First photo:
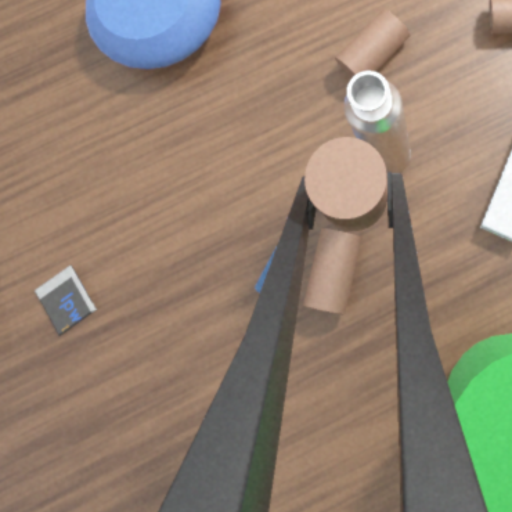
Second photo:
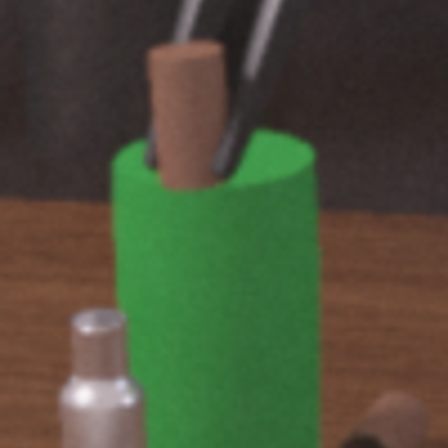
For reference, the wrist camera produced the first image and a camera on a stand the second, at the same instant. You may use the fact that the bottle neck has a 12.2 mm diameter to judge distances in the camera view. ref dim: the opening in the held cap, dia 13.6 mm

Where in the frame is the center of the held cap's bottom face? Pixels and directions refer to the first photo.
[353, 196]
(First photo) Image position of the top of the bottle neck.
[367, 90]
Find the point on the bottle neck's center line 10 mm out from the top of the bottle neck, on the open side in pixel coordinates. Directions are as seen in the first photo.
[364, 80]
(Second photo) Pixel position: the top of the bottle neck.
[99, 318]
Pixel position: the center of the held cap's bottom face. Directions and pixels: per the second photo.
[196, 180]
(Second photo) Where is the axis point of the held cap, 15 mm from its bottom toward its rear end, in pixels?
[191, 116]
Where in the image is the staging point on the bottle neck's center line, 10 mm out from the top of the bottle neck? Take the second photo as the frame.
[97, 274]
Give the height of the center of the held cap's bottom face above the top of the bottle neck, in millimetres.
22.6
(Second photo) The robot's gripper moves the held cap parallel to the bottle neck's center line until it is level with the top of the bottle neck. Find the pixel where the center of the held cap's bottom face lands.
[200, 277]
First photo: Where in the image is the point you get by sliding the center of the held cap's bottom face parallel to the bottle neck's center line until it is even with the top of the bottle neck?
[363, 207]
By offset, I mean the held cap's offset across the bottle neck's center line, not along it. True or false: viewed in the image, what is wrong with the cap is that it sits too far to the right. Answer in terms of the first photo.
False
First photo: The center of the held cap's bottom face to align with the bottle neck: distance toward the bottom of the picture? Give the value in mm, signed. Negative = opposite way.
-33.6
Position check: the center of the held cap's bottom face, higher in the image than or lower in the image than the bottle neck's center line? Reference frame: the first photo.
Lower
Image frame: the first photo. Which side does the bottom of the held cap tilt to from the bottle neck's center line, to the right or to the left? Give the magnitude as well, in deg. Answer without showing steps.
3 deg left
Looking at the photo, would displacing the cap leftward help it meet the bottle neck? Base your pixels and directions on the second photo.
Yes
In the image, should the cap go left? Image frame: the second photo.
Yes
